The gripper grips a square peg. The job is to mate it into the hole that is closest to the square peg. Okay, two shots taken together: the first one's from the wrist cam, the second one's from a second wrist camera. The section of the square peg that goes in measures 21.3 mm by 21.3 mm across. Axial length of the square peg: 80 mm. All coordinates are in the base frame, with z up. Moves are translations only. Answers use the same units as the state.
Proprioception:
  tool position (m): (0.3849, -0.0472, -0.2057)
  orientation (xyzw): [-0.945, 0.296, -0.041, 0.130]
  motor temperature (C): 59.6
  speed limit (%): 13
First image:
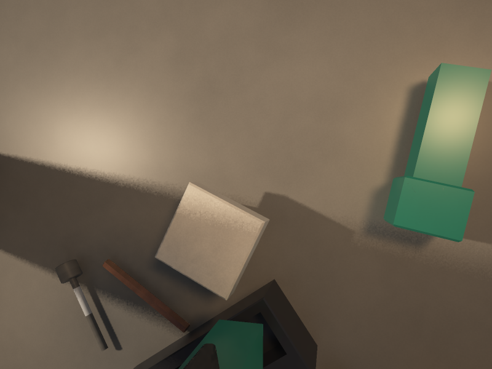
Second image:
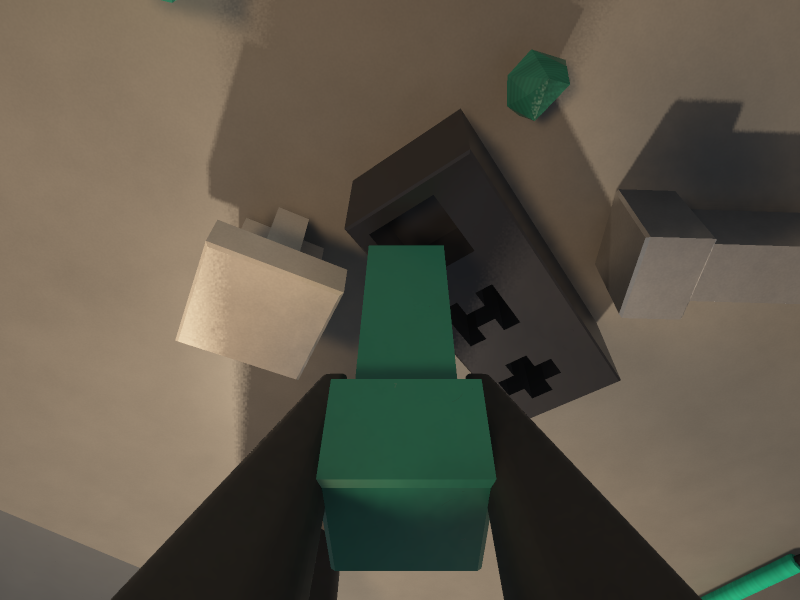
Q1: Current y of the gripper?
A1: -0.0472
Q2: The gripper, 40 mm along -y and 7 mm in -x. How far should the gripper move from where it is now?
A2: (-0.0070, -0.0400, 0.0000)
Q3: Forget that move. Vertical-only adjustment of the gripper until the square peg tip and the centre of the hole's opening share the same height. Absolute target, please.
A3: (0.3849, -0.0472, -0.2178)
